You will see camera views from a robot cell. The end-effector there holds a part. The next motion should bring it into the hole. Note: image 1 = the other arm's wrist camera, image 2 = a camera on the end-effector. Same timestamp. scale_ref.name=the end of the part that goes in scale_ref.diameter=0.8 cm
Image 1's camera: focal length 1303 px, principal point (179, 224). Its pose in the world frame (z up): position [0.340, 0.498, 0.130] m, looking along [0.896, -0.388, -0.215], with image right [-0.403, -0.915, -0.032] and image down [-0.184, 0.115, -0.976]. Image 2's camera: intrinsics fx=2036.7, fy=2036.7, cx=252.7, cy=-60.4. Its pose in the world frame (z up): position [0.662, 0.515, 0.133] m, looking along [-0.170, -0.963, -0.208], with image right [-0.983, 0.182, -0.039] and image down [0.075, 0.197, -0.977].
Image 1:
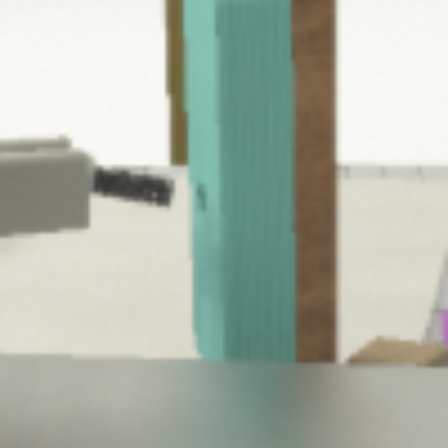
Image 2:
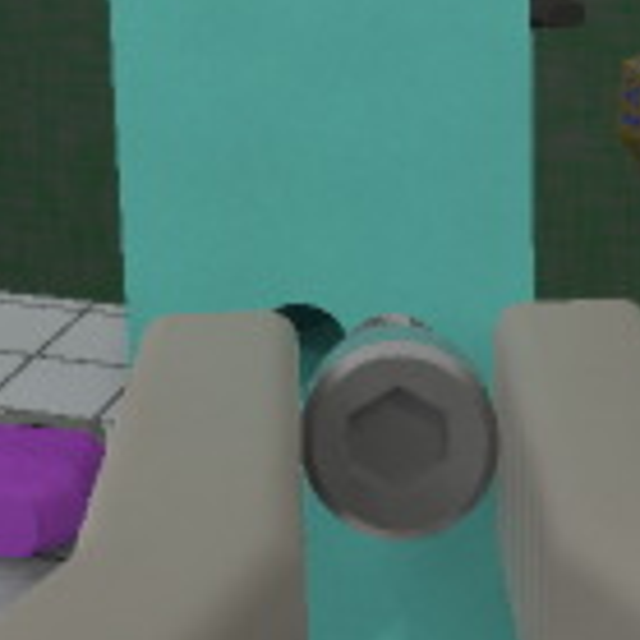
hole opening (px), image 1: (201, 197)
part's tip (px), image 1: (170, 193)
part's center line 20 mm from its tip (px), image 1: (91, 179)
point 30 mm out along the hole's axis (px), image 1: (84, 206)
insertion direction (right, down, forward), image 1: [0.97, -0.08, 0.21]
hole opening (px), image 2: (298, 352)
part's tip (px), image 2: (393, 363)
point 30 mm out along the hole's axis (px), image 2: (304, 537)
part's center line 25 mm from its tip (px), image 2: (398, 434)
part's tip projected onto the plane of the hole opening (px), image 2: (386, 314)
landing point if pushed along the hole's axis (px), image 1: (208, 190)

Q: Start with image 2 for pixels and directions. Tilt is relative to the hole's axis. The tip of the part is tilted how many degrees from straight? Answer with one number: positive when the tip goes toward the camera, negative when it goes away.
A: -14°

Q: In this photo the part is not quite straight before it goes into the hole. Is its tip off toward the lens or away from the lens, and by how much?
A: Away from the lens, 14°

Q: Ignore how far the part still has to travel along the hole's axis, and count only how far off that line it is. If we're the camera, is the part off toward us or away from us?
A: toward us

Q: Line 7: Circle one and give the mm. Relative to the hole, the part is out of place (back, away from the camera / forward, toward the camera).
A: Forward, toward the camera, 3 mm
